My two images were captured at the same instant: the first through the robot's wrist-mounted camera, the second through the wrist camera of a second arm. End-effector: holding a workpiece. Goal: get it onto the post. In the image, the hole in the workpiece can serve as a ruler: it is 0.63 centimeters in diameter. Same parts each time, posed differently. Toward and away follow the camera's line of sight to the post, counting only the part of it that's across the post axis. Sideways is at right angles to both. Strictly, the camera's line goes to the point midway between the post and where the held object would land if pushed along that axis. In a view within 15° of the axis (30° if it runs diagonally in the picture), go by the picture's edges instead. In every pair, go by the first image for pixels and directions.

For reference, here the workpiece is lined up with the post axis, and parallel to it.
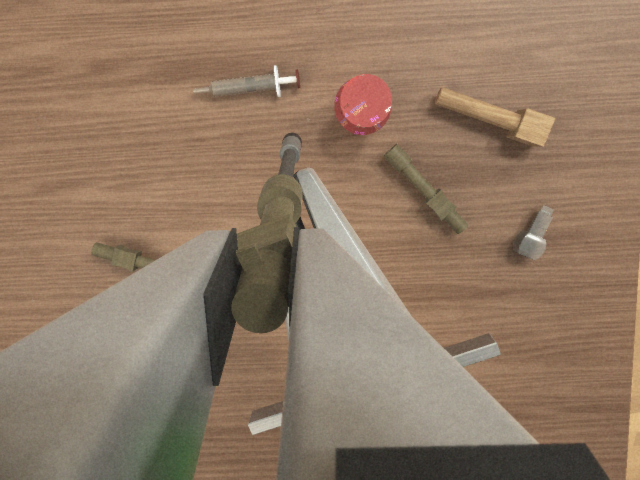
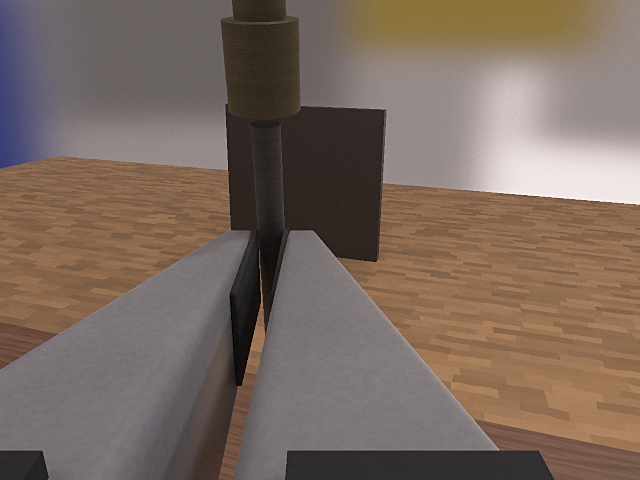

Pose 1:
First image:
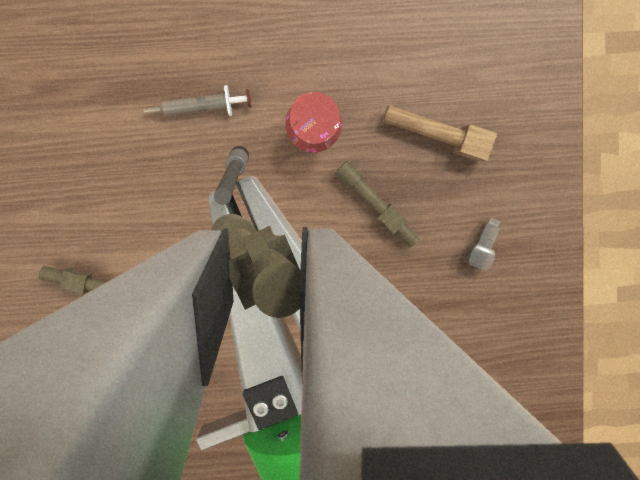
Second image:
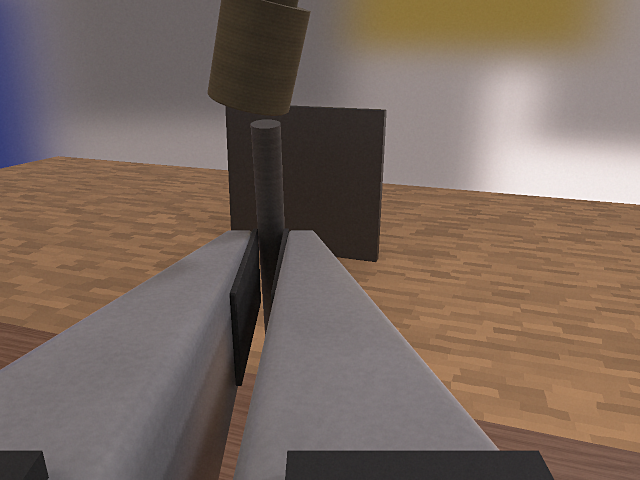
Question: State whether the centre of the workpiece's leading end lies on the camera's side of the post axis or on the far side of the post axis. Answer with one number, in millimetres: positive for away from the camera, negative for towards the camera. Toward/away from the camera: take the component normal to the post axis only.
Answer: 9.6

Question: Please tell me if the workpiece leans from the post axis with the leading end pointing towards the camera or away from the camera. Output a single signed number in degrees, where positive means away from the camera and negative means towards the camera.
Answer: 12.3

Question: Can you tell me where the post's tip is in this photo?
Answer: (222, 196)

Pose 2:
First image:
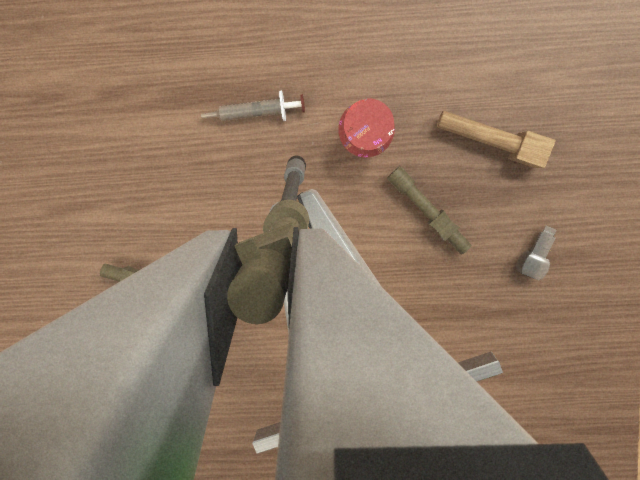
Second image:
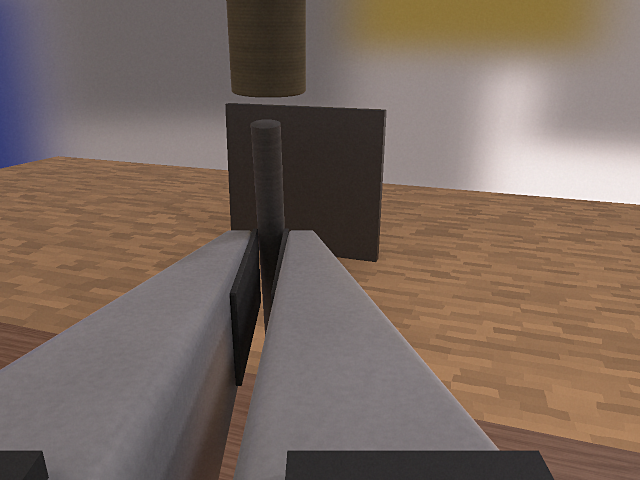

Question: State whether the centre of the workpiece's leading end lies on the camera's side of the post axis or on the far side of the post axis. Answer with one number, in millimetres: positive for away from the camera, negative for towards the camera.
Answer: 0.4

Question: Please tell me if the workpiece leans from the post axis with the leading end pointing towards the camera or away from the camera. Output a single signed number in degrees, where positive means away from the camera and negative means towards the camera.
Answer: 5.1

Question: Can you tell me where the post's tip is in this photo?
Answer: (286, 212)
